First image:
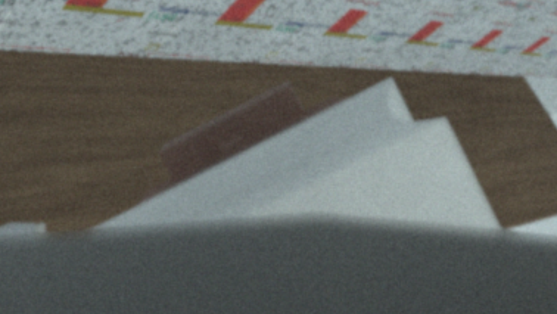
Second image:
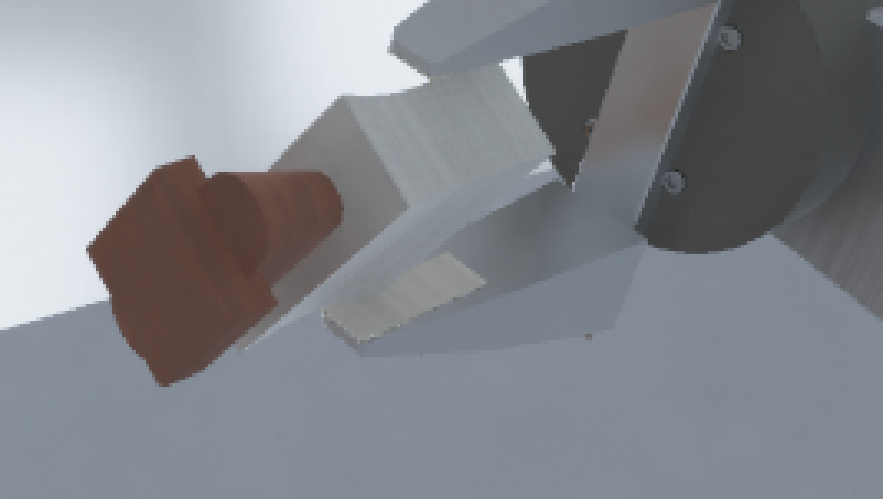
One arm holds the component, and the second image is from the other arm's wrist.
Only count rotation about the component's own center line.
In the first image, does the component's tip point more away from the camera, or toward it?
Away

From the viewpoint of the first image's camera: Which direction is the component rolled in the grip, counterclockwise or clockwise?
Counterclockwise

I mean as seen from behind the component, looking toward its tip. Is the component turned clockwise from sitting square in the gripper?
No
